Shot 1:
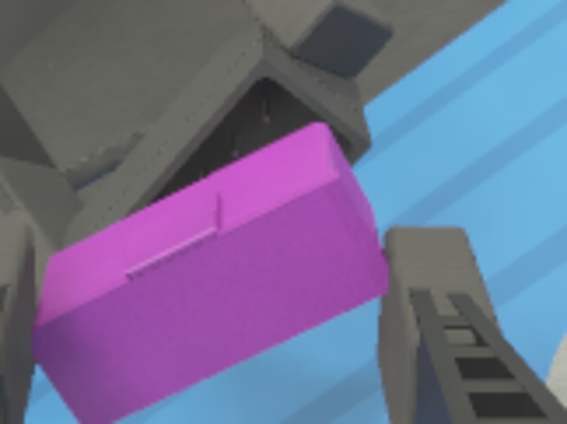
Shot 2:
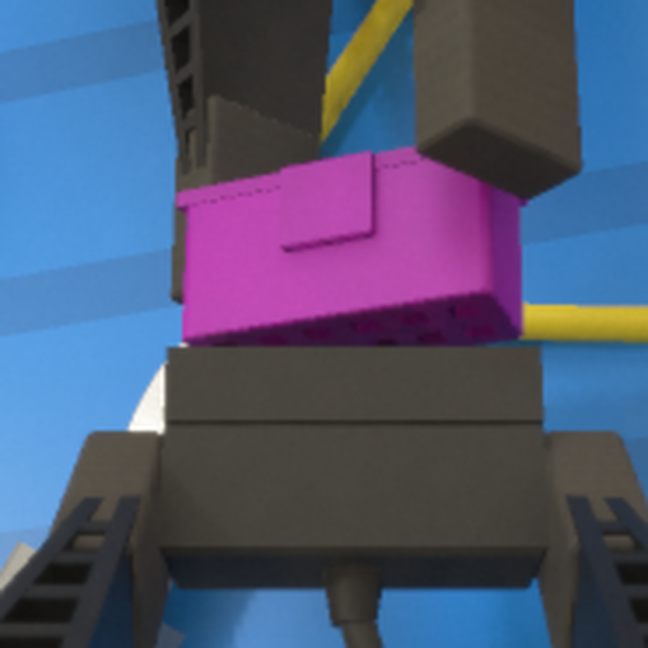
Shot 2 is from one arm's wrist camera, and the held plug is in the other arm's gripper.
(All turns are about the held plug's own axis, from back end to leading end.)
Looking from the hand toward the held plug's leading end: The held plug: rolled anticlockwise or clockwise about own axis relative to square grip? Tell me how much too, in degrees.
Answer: anticlockwise, 29°

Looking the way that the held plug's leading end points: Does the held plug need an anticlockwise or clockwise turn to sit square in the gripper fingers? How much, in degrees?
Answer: clockwise, 29°

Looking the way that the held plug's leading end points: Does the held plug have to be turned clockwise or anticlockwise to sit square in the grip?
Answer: clockwise
